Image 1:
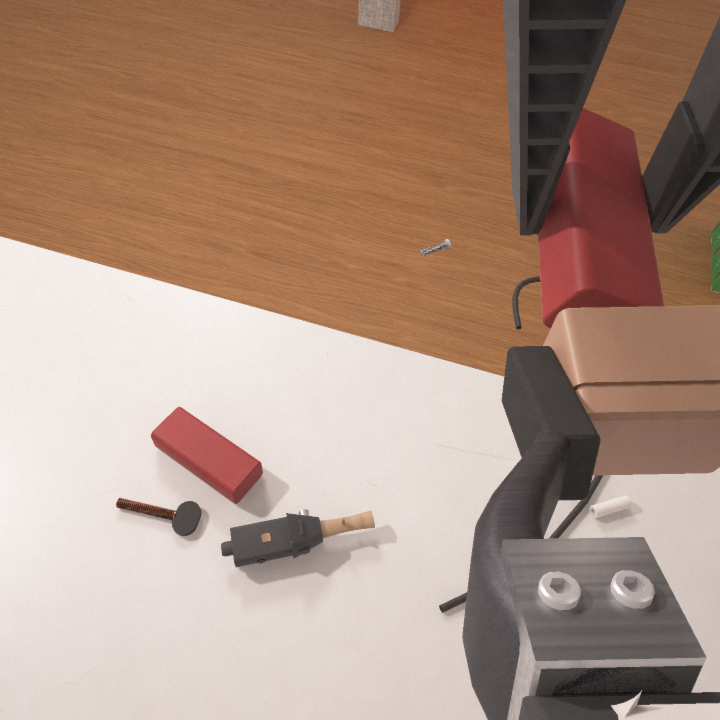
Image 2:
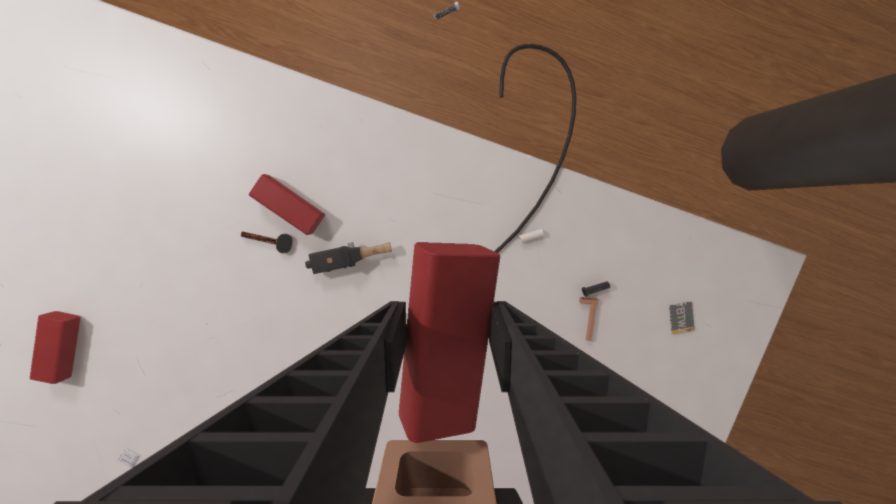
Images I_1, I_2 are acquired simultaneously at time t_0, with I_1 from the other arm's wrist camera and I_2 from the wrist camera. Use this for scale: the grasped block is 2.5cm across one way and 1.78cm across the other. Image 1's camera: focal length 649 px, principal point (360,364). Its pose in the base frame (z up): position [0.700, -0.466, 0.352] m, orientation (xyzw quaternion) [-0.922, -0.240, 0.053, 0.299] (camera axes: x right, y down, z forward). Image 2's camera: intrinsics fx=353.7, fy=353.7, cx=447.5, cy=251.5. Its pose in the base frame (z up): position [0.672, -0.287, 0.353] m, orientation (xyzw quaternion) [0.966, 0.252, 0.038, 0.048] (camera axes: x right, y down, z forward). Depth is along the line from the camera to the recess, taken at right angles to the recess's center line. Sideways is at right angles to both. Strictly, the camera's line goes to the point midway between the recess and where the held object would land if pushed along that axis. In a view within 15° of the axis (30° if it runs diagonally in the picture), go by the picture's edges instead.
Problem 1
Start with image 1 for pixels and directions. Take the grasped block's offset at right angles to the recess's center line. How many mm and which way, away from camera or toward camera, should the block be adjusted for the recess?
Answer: 8 mm toward the camera.
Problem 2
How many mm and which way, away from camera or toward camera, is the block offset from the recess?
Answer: 8 mm away from the camera.
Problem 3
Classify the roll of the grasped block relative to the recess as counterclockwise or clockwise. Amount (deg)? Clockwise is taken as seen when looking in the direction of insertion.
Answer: 22.1° counterclockwise
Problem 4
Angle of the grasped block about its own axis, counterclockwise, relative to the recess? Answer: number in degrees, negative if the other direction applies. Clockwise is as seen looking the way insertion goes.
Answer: 22.1
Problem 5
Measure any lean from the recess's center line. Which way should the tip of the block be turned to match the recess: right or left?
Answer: Right
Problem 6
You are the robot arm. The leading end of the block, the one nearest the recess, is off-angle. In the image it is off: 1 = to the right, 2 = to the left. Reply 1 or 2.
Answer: 2
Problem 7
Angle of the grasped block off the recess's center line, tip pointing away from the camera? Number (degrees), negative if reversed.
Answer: -3.0
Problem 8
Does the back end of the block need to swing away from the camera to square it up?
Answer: No
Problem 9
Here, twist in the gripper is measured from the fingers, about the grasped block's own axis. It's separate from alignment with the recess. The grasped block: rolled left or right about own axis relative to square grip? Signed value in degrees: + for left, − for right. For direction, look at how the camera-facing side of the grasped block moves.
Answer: -22.1
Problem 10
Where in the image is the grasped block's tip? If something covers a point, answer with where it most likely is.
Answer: (603,321)
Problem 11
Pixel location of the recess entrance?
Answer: (628,346)
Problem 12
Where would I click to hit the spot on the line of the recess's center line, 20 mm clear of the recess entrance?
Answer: (609,272)
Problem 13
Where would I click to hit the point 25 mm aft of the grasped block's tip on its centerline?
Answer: (594,241)
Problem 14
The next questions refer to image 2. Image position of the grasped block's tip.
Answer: (436,421)
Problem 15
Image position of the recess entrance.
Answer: (435,472)
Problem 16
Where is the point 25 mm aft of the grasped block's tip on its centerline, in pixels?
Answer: (444,356)
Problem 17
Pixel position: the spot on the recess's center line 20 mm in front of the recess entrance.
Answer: (435,419)
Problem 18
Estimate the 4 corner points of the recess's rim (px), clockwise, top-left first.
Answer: (401,451), (471,451), (475,496), (393,496)
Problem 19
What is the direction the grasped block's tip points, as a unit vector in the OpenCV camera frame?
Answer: [-0.11, 0.97, 0.20]
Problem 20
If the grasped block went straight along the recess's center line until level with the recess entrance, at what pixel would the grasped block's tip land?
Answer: (436,451)
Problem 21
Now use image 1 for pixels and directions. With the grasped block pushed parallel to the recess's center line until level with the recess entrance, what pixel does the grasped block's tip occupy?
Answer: (614,367)
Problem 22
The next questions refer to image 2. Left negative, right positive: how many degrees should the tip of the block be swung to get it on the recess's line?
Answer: 6.4°
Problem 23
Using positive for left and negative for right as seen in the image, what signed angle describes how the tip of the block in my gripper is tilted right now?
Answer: 6.4°
